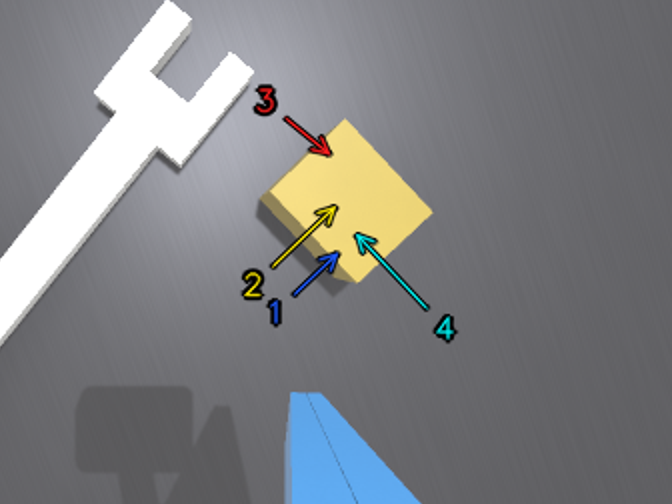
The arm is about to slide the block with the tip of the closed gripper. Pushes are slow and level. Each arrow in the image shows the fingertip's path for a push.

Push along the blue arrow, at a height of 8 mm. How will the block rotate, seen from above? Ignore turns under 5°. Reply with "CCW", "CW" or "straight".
CCW
